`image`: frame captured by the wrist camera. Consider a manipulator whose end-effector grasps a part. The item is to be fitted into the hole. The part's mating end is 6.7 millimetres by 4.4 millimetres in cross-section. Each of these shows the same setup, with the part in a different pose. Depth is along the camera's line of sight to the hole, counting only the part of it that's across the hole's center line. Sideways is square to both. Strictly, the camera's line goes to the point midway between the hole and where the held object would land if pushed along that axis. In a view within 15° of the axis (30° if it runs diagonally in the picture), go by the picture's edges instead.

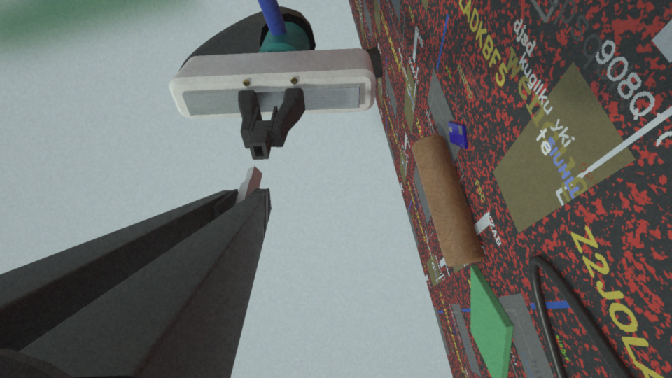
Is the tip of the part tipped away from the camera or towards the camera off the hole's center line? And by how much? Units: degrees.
0°
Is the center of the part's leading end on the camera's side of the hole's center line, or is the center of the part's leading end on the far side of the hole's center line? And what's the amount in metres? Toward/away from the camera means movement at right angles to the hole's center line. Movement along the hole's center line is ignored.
0.001 m to the far side
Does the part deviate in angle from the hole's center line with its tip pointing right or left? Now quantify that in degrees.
0°
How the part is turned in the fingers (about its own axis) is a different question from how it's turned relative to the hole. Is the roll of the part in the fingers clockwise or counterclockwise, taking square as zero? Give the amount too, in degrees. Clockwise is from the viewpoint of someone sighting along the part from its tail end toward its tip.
28° counterclockwise
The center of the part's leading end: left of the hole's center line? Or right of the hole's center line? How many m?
0.001 m right

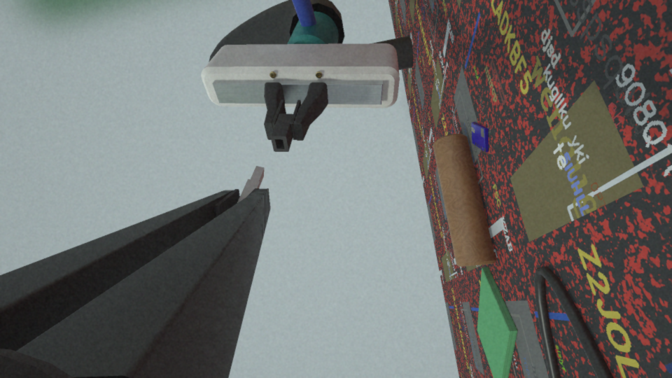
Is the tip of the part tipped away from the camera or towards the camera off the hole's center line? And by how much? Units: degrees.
2° away
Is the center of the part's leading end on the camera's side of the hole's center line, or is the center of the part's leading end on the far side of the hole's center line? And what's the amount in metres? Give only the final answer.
0.001 m to the camera's side
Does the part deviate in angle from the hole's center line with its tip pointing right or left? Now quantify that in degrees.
2° right
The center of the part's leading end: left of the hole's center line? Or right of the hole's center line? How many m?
0.005 m left

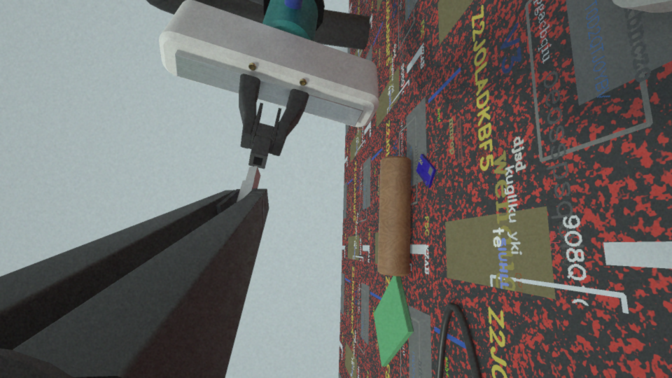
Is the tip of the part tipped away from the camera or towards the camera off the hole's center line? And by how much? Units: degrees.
12° away
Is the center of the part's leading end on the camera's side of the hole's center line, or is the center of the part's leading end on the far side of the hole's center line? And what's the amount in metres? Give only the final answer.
0.004 m to the camera's side

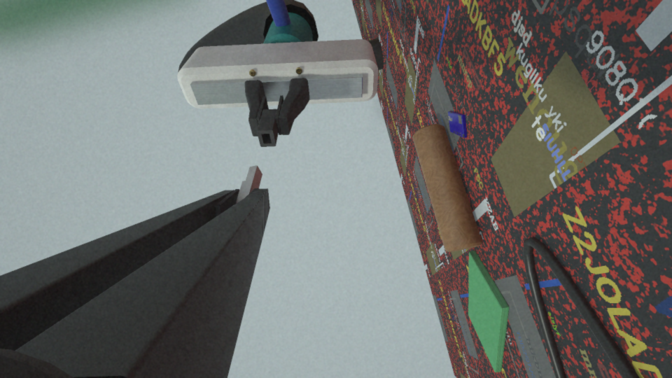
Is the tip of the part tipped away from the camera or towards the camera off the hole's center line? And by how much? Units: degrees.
1° towards
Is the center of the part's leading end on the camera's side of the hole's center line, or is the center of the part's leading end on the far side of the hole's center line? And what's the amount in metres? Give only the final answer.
0.001 m to the far side
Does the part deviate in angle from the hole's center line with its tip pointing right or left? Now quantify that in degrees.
1° right
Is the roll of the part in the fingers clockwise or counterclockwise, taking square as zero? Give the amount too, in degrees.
13° counterclockwise
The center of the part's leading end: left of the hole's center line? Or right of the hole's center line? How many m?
0.001 m left

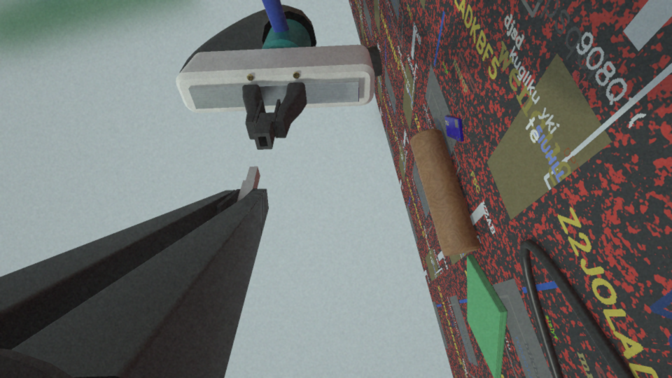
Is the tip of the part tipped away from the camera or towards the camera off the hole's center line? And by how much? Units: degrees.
0°
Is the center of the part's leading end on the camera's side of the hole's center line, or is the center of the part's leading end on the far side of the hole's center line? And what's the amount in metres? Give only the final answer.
0.000 m
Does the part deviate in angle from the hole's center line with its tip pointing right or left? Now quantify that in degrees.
0°
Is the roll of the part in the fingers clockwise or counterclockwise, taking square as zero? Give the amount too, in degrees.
0°
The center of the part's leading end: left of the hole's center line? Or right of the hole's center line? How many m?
0.000 m

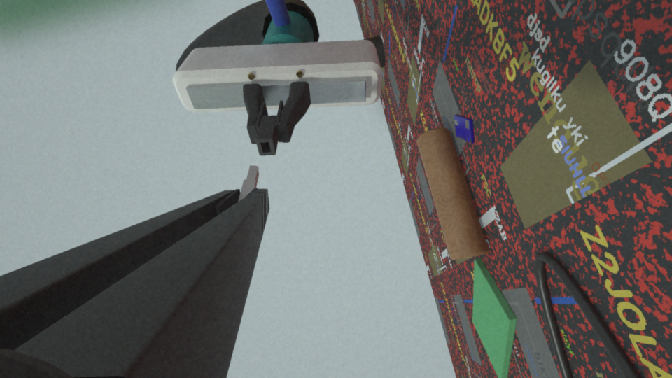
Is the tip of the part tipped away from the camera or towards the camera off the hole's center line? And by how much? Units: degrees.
0°
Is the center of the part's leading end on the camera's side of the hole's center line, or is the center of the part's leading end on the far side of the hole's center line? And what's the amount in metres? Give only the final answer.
0.003 m to the far side
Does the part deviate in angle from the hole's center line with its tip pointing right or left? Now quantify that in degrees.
0°
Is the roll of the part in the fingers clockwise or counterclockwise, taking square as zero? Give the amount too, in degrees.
9° clockwise
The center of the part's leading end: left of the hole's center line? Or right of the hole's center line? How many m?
0.003 m left

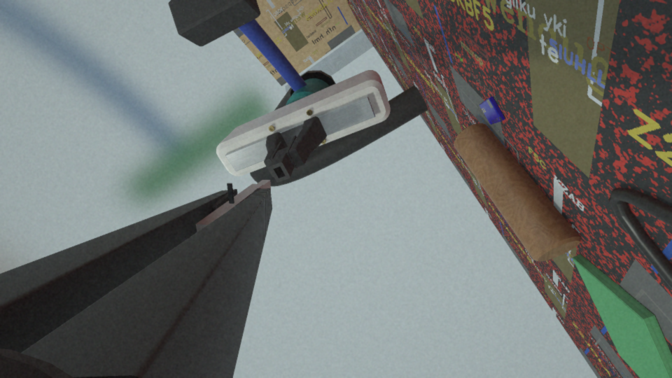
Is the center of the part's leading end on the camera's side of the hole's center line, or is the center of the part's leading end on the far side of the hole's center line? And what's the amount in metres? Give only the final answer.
0.002 m to the camera's side
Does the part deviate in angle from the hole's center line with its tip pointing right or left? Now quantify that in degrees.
11° right
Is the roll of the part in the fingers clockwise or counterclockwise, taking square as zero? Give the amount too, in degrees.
2° clockwise
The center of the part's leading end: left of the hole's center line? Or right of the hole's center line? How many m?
0.003 m left

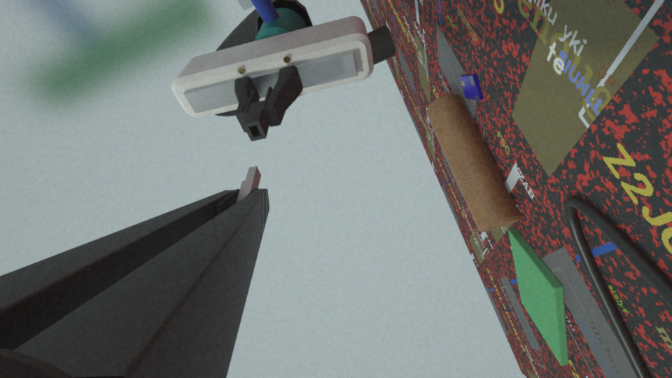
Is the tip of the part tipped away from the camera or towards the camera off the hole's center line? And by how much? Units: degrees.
0°
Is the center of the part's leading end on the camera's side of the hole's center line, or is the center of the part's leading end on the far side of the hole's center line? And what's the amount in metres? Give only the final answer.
0.009 m to the far side
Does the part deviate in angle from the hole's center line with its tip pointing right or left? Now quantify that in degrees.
0°
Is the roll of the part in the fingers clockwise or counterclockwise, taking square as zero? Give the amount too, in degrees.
9° counterclockwise
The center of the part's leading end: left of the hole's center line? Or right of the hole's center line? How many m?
0.006 m right
